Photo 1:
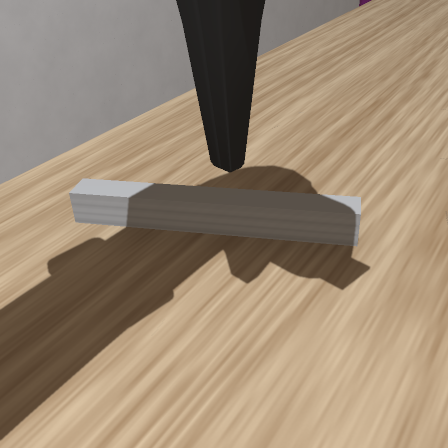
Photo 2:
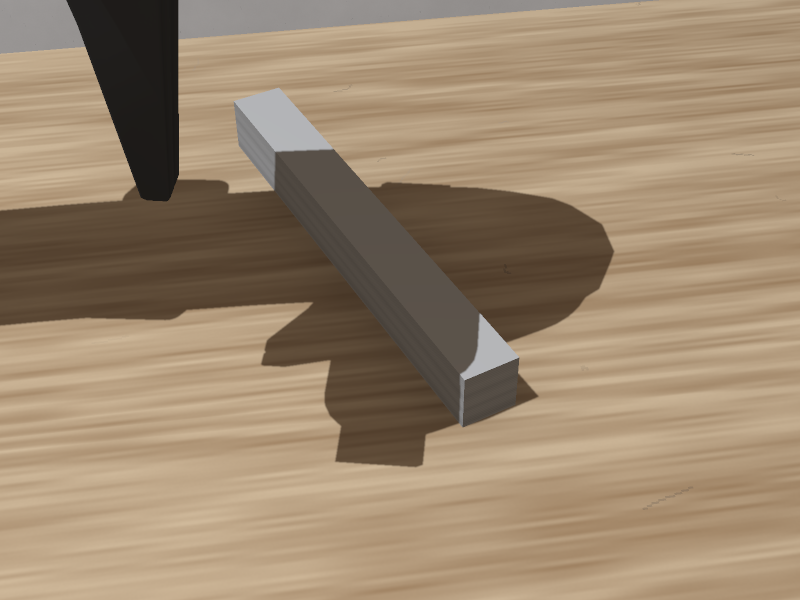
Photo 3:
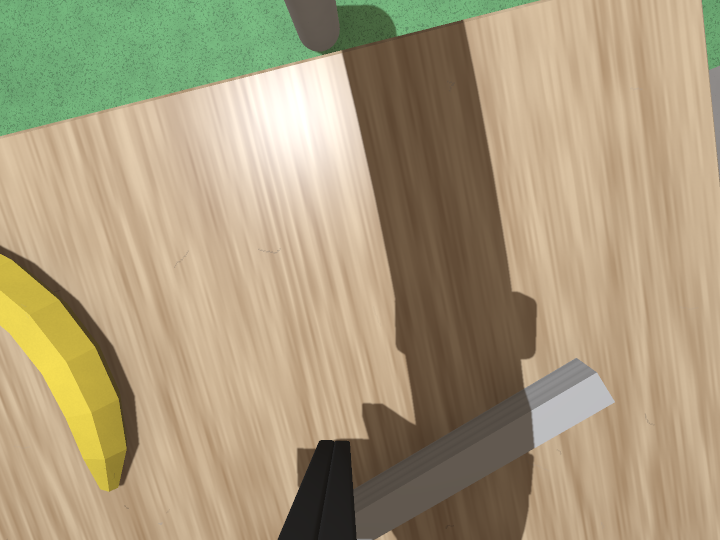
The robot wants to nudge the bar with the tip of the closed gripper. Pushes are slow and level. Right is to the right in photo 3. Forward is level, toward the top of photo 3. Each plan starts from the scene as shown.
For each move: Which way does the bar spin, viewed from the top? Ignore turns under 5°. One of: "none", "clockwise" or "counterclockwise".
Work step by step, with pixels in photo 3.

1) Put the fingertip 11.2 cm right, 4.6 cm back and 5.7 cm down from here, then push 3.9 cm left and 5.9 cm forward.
Center of mass: (459, 458)
Path: (567, 469) to (495, 356)
Looking along the push, its line passes 4.3 cm right of the center of mass.
Pushing on the right turns it counterclockwise.
Answer: counterclockwise

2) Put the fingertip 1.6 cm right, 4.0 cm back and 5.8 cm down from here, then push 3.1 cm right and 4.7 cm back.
Center of mass: (459, 458)
Path: (375, 454) to (434, 538)
Looking along the push, its line passes 3.4 cm right of the center of mass.
Pushing on the right turns it counterclockwise.
Answer: counterclockwise

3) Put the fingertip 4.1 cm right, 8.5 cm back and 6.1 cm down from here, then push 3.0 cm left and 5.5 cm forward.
Center of mass: (459, 458)
Path: (422, 530) to (367, 432)
Looking along the push, its line passes 3.5 cm left of the center of mass.
Pushing on the left turns it clockwise.
Answer: clockwise

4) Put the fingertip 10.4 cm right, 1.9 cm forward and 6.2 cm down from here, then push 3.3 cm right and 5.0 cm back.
Center of mass: (459, 458)
Path: (555, 342) to (615, 438)
Looking along the push, its line passes 7.2 cm left of the center of mass.
Pushing on the left turns it clockwise.
Answer: clockwise

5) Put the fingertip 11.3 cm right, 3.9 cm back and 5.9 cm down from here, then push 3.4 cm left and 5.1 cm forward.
Center of mass: (459, 458)
Path: (568, 454) to (506, 357)
Looking along the push, its line passes 4.7 cm right of the center of mass.
Pushing on the right turns it counterclockwise.
Answer: counterclockwise
